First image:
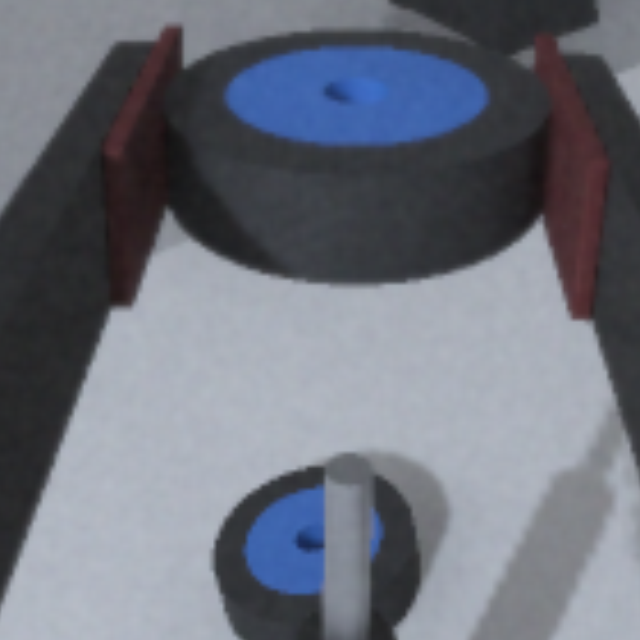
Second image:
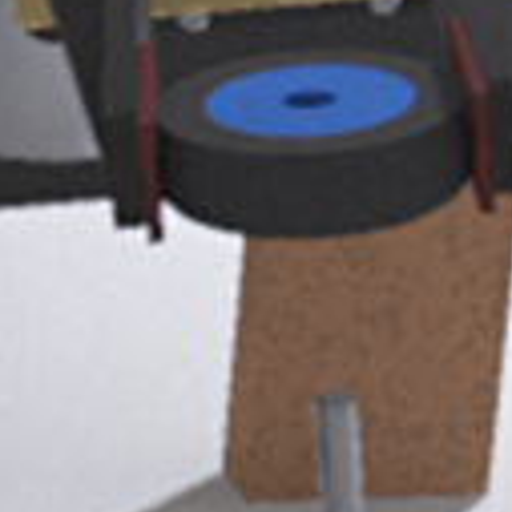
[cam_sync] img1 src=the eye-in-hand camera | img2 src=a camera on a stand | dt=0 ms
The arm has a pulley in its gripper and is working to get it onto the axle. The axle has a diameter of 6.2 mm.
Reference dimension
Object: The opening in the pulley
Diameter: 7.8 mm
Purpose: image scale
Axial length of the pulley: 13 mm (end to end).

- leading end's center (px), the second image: (314, 184)
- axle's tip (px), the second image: (333, 399)
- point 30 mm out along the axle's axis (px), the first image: (352, 261)
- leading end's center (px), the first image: (356, 191)
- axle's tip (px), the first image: (348, 469)
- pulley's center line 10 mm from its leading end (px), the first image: (356, 113)
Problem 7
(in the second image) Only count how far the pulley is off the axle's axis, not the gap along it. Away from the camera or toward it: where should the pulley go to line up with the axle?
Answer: Away from it
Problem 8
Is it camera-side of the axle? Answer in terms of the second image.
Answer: Yes.
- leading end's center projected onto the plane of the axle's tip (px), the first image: (352, 439)
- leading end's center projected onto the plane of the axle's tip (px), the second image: (333, 416)
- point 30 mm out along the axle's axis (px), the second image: (318, 211)
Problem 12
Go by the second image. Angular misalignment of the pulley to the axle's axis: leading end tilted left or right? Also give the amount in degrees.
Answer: left, 1°
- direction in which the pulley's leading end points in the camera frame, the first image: [0.00, 0.93, 0.37]
